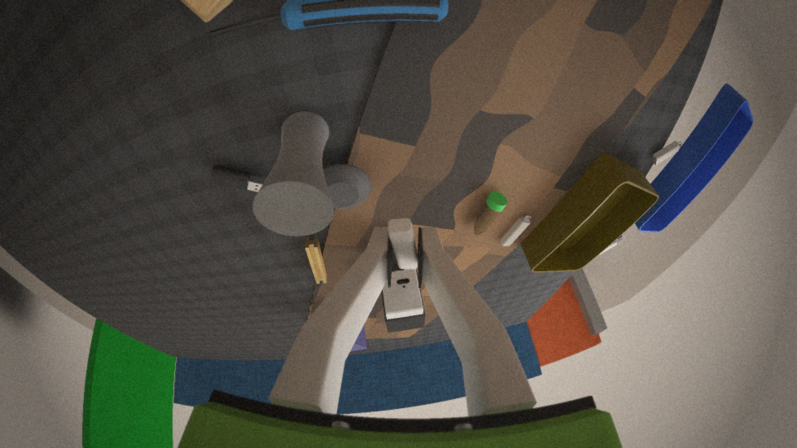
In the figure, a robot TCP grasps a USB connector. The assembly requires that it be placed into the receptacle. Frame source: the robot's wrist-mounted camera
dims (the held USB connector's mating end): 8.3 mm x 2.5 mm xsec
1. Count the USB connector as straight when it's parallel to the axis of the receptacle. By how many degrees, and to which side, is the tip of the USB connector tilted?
6° to the right
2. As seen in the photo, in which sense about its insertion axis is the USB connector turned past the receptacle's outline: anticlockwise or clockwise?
clockwise
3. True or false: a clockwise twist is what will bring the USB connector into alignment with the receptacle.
False
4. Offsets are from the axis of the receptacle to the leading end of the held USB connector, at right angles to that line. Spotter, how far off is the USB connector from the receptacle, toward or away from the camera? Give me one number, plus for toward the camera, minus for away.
+8.1 mm
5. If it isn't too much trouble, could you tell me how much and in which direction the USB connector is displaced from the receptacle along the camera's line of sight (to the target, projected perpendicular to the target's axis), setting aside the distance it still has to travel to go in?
8.1 mm toward the camera
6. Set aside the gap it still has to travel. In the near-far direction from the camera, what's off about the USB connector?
It's too near the camera.
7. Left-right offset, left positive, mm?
-5.0 mm
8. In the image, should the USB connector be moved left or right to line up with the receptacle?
Left
